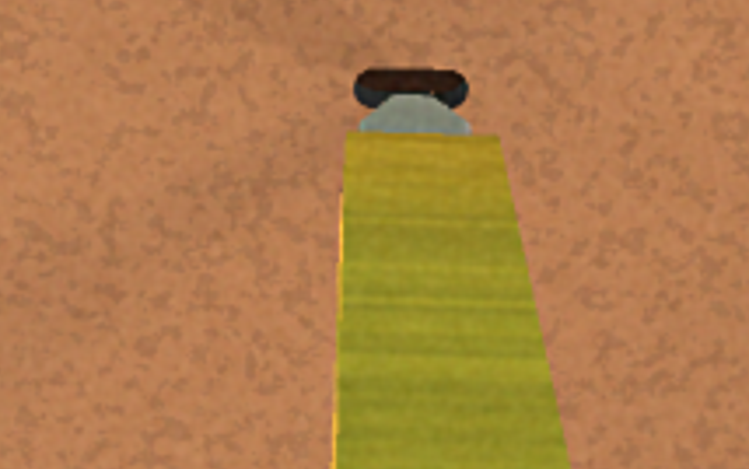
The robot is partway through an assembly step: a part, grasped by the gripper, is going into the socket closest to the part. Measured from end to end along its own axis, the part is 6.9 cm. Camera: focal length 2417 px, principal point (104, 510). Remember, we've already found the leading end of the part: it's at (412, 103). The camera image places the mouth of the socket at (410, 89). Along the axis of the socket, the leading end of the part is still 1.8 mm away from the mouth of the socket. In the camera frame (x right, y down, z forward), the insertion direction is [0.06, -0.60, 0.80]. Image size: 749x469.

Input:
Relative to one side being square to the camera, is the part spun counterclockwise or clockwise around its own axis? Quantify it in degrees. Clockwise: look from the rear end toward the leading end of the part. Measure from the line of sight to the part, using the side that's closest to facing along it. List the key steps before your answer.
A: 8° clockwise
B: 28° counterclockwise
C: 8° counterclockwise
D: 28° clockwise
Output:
Across its leading end, its midline runs from (387, 102) to (436, 104)
Square to the camera, that would run from (387, 105) to (436, 100)
So it's rolled about 8° clockwise
So: A

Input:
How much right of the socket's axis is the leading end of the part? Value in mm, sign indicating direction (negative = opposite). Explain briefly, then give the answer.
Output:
Leading end at (412, 103), socket at (410, 89)
Gap along the axis ≈ 1.8 mm
Pushed straight in, it lands at (410, 89)
Its miss has a component of 0.0 px left
Scale that way ≈ 17.0 px/mm
Offset = 0.0 / 17.0 = 0.0 mm
So: 0.0

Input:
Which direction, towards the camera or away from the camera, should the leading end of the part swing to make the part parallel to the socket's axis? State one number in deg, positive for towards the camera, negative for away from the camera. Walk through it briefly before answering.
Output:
Leading end at (412, 103)
30 mm back along its center line: (435, 389)
If it were straight, that would be at (435, 389)
The difference has a component of 0.0 px away from the camera
At about 16.92 px/mm, that's 0.0 / 16.92 = 0.0 mm
Its rear end leans asin(0.0 / 30) = 0° that way
So: 0
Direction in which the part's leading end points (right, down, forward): [0.06, -0.60, 0.80]
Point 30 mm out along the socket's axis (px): (433, 369)
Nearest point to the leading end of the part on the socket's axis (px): (412, 103)
